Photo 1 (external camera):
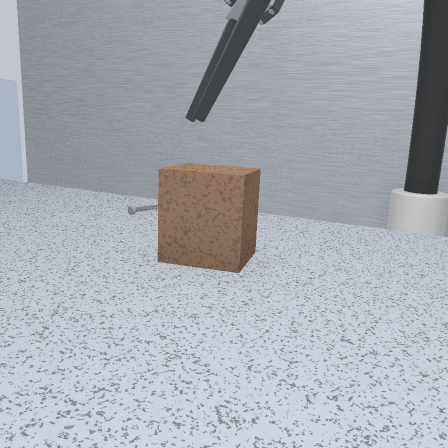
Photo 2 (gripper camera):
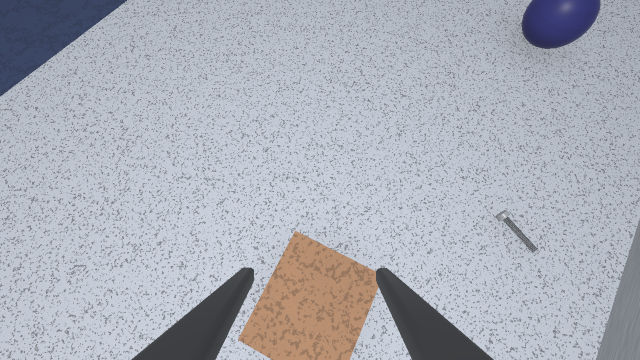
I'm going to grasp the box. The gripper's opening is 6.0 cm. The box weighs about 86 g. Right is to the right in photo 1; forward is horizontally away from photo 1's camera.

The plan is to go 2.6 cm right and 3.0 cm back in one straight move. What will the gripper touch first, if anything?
Nothing
